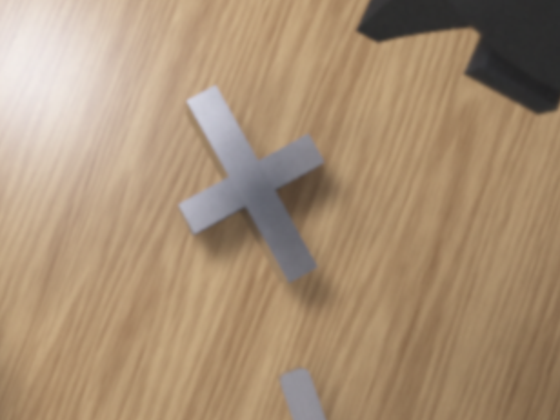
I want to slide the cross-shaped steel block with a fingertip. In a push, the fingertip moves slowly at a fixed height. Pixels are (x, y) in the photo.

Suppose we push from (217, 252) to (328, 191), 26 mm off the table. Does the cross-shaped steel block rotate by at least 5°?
Yes
